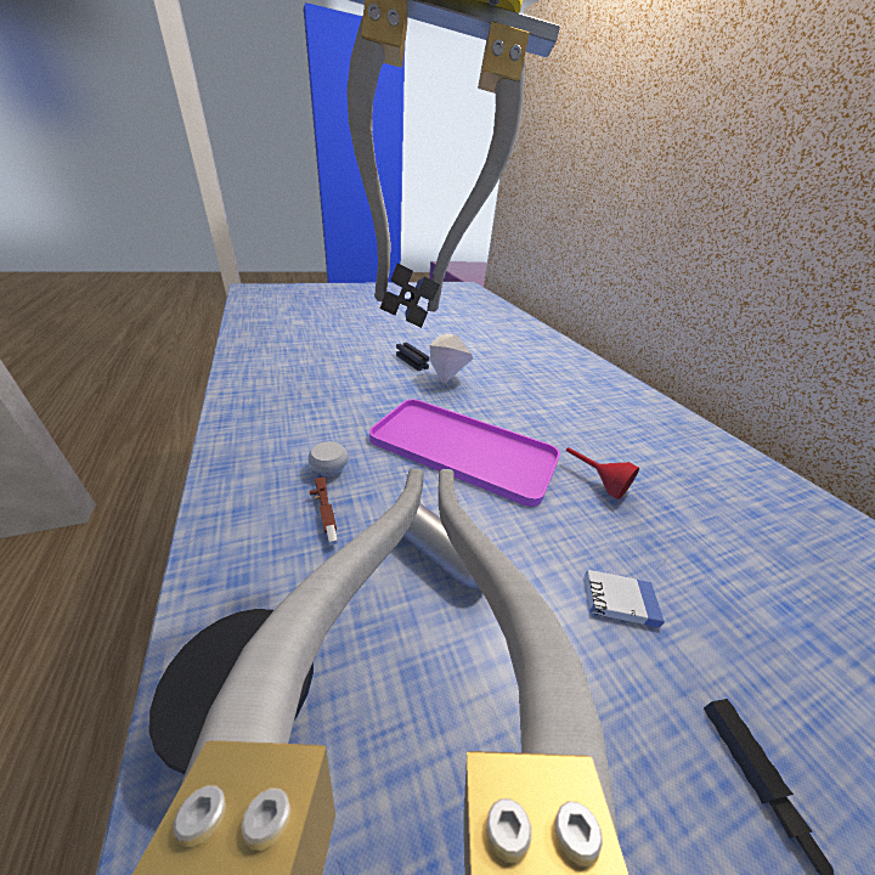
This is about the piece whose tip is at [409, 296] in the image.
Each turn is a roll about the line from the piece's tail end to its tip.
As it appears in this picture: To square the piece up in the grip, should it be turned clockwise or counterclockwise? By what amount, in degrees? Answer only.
14° counterclockwise
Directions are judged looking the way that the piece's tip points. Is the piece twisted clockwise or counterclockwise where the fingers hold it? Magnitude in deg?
14° counterclockwise
